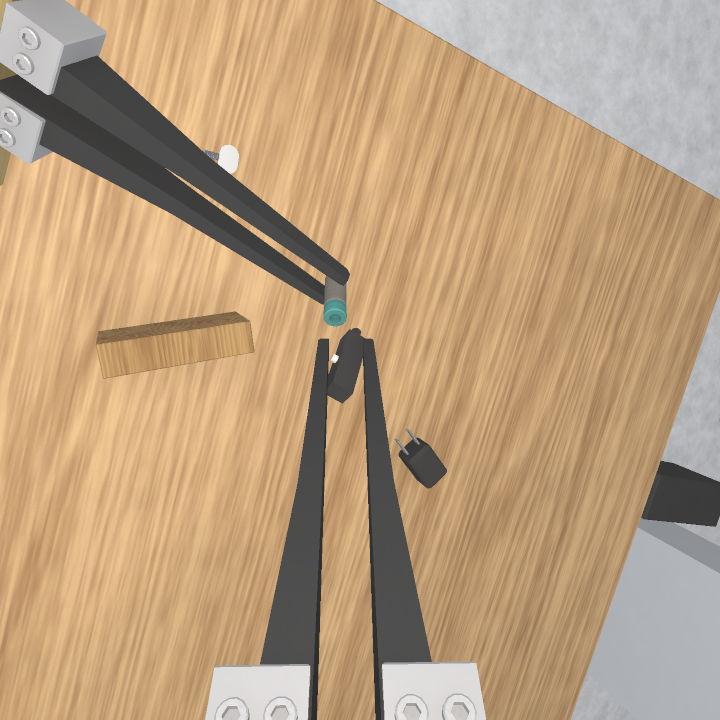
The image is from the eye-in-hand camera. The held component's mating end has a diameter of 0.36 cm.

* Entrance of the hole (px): [335, 318]
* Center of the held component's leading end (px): [356, 331]
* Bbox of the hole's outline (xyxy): [329, 313, 340, 322]
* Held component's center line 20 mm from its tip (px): [344, 370]
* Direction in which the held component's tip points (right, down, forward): [0.19, -0.68, 0.71]

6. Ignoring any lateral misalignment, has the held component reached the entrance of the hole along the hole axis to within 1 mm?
Yes
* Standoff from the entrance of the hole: 1 mm
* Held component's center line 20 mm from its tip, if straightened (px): [357, 371]
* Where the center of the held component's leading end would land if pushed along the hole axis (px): [356, 330]

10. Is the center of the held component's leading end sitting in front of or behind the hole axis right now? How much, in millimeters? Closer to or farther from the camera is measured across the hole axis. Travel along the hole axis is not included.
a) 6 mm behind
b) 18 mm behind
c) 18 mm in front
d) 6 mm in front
a

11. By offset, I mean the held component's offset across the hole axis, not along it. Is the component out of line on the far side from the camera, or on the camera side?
On the far side from the camera, 6 mm.

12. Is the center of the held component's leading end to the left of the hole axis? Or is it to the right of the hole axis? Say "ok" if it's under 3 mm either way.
Right

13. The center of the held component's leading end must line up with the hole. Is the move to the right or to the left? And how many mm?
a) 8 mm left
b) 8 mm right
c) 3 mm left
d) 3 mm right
a

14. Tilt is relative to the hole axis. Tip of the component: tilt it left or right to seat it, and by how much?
Left by 12.2°

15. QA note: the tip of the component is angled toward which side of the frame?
Right
